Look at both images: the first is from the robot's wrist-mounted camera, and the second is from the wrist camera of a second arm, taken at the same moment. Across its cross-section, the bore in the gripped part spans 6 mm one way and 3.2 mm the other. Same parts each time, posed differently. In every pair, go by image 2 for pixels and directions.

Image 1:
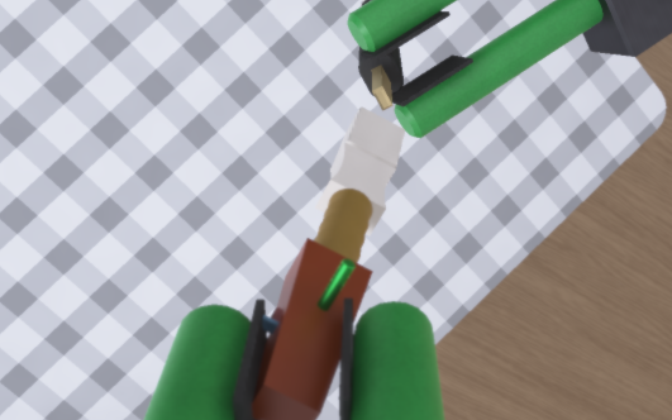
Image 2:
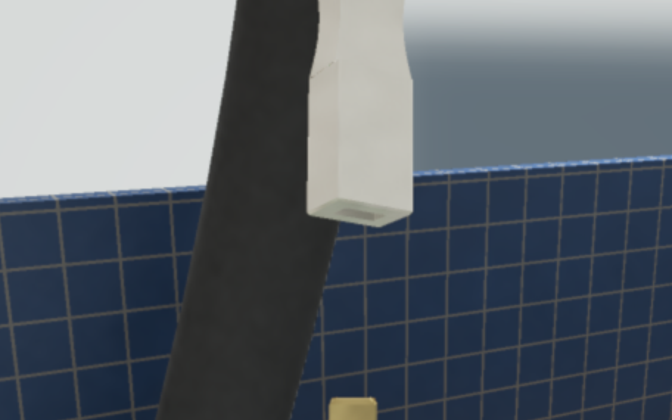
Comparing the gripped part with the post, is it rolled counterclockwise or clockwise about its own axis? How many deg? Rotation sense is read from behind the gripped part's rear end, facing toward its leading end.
Counterclockwise, 35.0°
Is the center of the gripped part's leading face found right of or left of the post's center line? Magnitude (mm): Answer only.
Right, 0.8 mm
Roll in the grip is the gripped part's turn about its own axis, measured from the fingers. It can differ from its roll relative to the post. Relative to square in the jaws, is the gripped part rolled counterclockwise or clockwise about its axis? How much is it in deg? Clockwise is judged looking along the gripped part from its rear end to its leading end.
Clockwise, 28.2°
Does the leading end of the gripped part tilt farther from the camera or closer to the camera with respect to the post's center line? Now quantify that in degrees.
Closer, 9.1°
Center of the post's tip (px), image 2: [353, 398]
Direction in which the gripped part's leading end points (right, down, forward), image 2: [0.00, 0.99, -0.14]
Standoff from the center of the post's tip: 22.8 mm

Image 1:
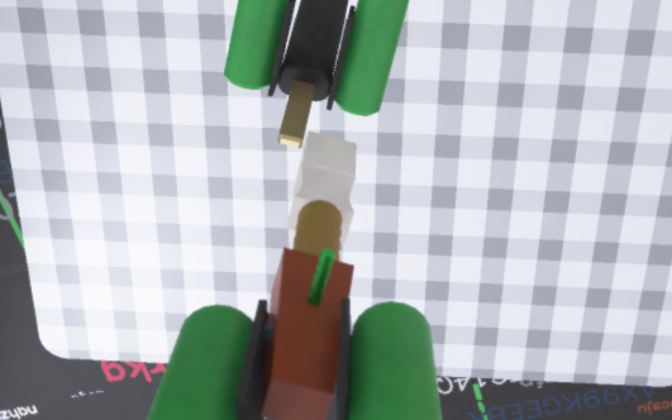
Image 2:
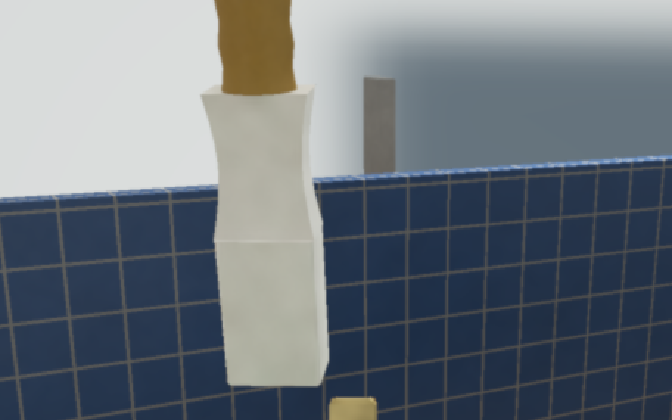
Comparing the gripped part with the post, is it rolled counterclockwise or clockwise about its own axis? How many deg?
Clockwise, 2.0°
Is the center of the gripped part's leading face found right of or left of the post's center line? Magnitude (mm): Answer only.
Left, 8.9 mm
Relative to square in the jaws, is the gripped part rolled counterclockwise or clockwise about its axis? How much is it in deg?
Clockwise, 17.2°
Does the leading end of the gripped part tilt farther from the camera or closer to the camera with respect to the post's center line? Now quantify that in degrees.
Farther, 22.0°
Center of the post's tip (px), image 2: [353, 398]
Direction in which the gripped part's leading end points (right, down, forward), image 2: [0.00, 0.92, 0.39]
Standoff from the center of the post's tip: 3.3 mm

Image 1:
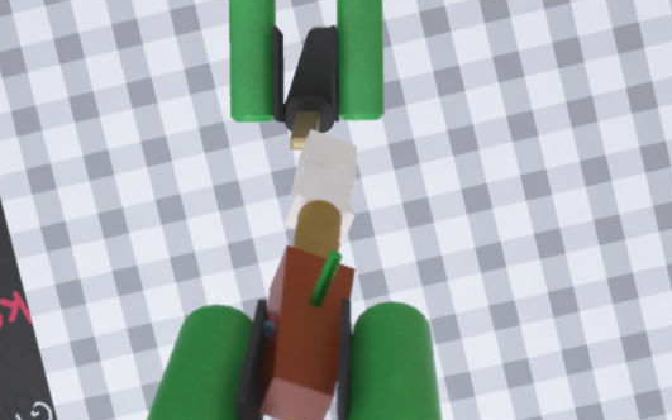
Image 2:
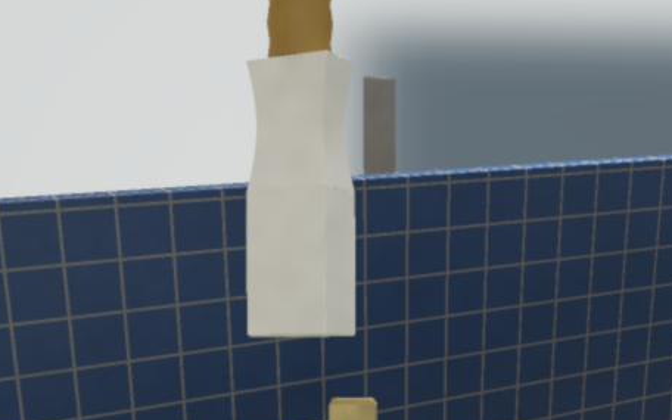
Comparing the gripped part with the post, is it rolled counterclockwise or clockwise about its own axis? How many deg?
Clockwise, 22.6°
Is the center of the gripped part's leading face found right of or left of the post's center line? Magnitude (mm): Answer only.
Left, 6.3 mm
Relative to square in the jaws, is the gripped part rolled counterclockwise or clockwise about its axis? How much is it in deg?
Clockwise, 22.6°
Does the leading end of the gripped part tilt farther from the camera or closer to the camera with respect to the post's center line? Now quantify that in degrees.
Closer, 0.3°
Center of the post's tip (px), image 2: [353, 398]
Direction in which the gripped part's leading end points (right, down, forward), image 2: [0.01, 1.00, 0.01]
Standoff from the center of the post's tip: 7.6 mm
